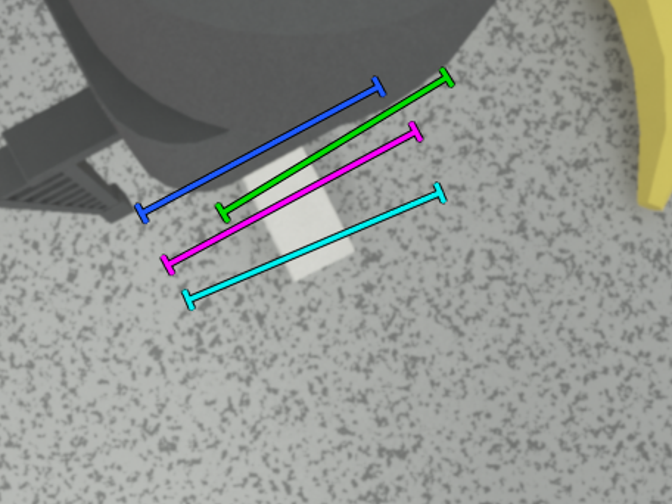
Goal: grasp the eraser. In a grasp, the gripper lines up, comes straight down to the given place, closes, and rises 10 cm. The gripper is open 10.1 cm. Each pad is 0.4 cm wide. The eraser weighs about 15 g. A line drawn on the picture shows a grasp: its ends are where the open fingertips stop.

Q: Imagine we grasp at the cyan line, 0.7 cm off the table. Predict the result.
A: It's held firmly, and lifts cleanly.
